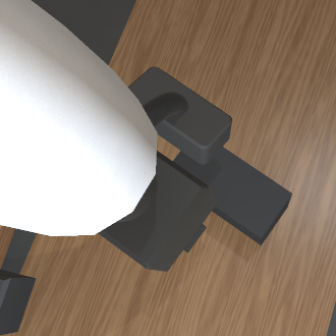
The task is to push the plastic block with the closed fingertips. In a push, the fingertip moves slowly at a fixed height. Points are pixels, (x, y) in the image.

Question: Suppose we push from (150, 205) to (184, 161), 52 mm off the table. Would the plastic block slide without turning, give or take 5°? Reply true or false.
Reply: false

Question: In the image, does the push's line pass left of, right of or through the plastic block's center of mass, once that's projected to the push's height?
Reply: Left of it

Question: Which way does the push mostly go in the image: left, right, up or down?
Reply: up
